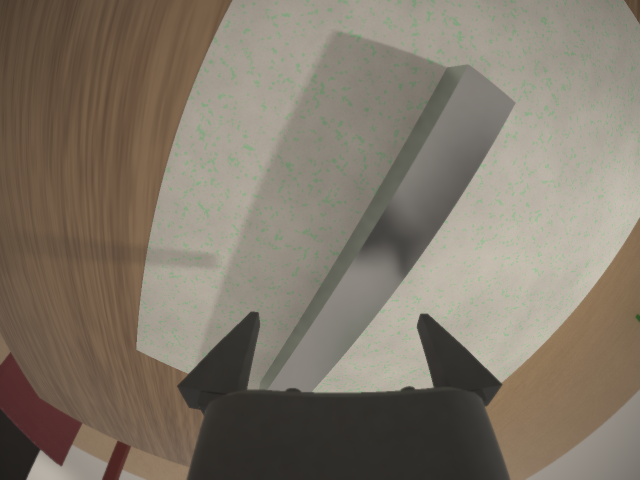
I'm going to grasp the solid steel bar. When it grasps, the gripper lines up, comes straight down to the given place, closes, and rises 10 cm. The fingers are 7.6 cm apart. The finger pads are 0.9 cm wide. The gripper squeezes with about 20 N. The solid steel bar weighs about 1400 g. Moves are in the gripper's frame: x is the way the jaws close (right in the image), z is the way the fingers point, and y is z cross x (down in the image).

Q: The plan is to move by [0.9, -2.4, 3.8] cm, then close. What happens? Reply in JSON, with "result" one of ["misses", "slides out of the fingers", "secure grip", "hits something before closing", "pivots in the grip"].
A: {"result": "pivots in the grip"}

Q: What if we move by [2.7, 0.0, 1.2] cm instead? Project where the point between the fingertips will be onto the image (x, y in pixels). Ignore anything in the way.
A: [392, 304]

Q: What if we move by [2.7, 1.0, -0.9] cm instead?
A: [395, 348]

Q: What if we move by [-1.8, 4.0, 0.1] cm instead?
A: [303, 370]

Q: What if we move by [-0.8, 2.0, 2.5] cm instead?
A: [322, 315]

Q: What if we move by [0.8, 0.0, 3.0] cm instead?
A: [352, 282]

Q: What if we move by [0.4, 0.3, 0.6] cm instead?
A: [346, 317]

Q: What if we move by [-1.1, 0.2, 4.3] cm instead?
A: [318, 273]
